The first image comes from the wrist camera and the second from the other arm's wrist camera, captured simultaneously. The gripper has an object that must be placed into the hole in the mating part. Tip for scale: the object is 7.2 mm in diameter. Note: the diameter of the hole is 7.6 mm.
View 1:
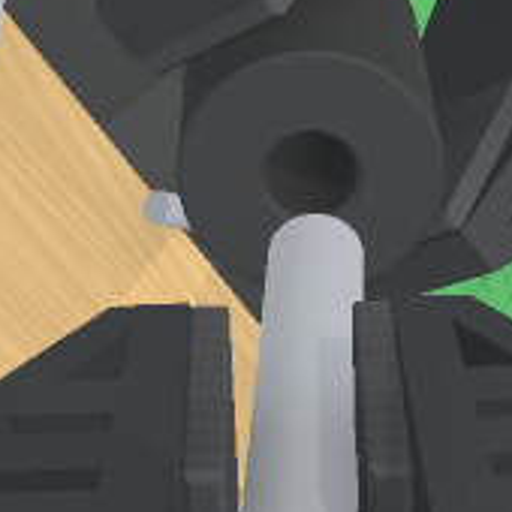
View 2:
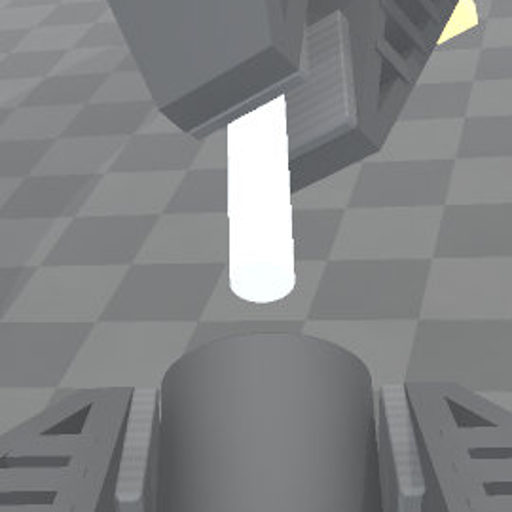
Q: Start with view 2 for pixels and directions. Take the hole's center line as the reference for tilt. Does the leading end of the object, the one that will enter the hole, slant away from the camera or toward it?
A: toward

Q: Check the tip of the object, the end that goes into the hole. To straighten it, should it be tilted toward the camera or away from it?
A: Away from it

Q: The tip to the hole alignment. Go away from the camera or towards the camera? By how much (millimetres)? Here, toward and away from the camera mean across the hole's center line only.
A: 0.0 mm
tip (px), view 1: (315, 254)
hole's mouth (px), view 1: (311, 178)
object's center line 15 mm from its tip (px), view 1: (308, 367)
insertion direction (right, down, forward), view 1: [-0.04, -0.50, 0.87]
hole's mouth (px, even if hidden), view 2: (266, 385)
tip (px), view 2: (262, 282)
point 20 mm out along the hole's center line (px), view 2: (261, 231)
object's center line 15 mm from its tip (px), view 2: (258, 182)
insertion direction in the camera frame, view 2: [0.05, 0.87, -0.49]
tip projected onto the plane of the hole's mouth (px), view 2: (266, 385)
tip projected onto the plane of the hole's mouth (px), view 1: (311, 178)
